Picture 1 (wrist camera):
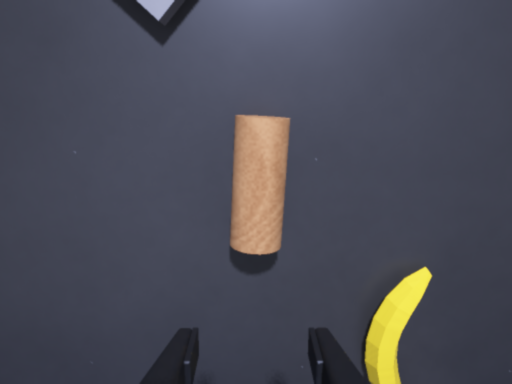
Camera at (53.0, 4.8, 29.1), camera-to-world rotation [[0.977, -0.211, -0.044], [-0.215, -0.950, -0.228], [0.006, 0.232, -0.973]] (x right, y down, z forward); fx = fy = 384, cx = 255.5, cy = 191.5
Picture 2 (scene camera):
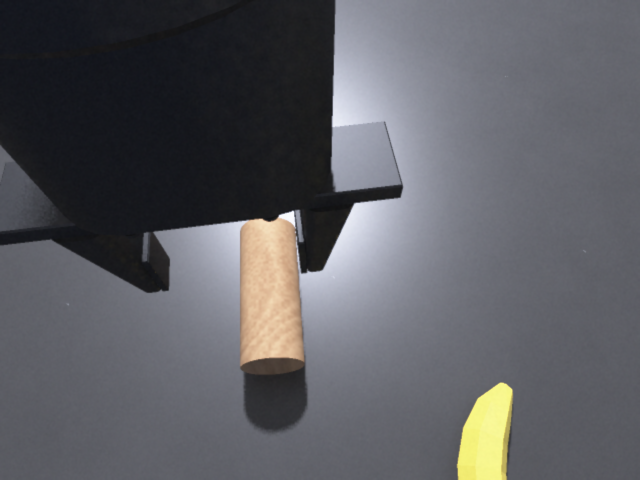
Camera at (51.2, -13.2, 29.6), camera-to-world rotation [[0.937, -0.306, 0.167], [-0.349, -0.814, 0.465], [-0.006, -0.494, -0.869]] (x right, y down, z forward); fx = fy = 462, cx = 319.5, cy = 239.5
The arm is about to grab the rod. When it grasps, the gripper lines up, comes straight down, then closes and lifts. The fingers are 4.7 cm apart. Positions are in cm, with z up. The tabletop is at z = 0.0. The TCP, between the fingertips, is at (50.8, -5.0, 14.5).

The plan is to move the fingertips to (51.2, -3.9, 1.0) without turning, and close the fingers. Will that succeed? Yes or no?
Yes

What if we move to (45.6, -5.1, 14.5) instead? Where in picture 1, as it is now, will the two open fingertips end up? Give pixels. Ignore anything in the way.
(82, 365) and (190, 365)

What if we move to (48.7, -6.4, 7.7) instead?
(186, 298) and (262, 298)

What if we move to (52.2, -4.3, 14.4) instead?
(225, 318) and (335, 318)

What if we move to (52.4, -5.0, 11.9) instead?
(237, 303) and (332, 302)

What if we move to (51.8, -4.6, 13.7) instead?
(220, 316) and (325, 316)

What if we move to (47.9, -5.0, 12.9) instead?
(143, 332) and (242, 332)
